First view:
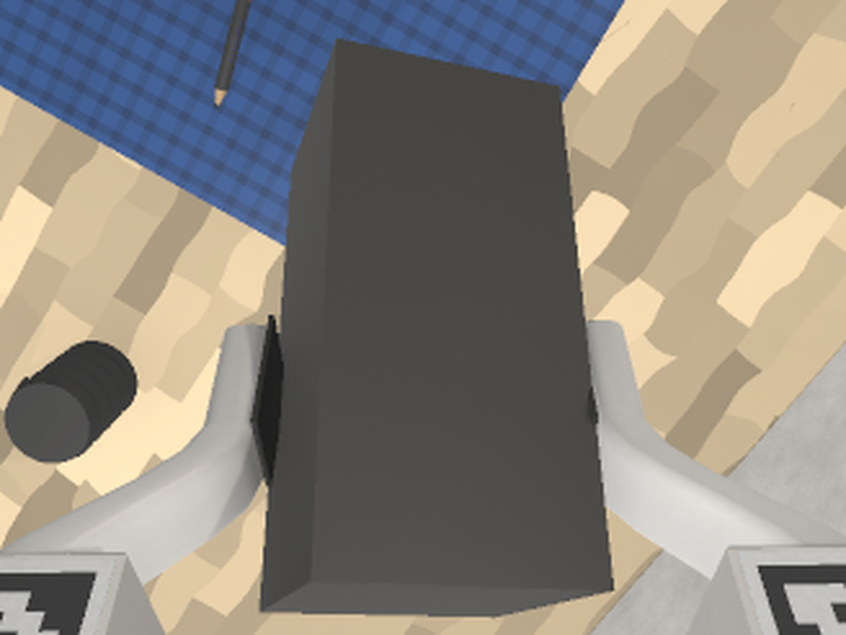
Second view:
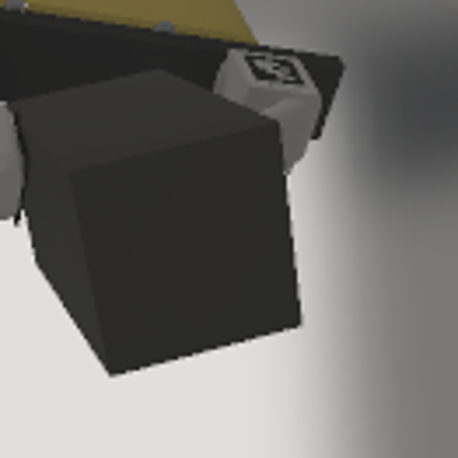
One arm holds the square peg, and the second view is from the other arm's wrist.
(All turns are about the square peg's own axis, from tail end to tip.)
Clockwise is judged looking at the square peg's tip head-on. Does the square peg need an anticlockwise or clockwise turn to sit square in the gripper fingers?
Clockwise

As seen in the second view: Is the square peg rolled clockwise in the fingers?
No

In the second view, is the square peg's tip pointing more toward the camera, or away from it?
Toward
